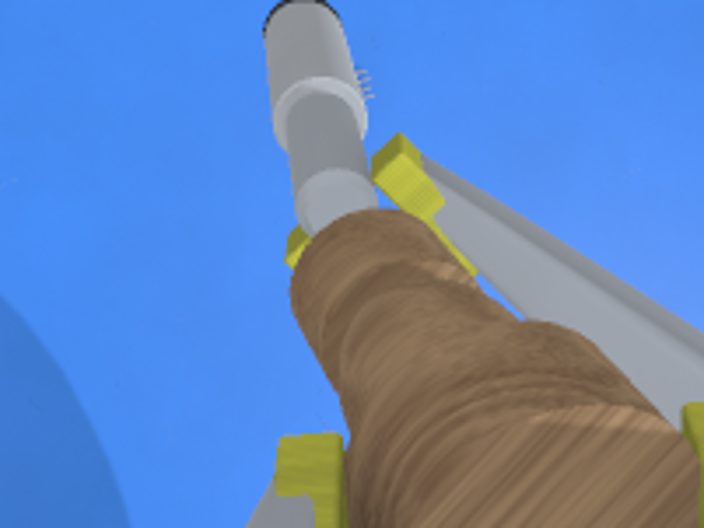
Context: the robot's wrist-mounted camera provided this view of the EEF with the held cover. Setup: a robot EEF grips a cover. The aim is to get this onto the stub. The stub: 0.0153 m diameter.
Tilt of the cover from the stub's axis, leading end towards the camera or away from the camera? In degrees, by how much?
towards, 2 degrees
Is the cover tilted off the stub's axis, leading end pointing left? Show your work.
Leading end at (369, 282)
50 mm back along its center line: (483, 447)
If it were straight, that would be at (408, 459)
The difference has a component of 76.7 px right
At about 7.64 px/mm, that's 76.7 / 7.64 = 10.0 mm
Its rear end leans asin(10.0 / 50) = 12° that way, so its leading end points left
Answer: yes
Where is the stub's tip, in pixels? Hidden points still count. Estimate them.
(337, 211)
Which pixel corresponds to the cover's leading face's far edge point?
(382, 350)
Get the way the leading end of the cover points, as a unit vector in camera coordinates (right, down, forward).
[-0.37, -0.40, 0.84]
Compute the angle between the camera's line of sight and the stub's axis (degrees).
25 degrees
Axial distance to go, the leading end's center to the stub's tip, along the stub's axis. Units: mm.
26.2 mm
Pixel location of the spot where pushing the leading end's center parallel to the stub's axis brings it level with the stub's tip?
(354, 216)
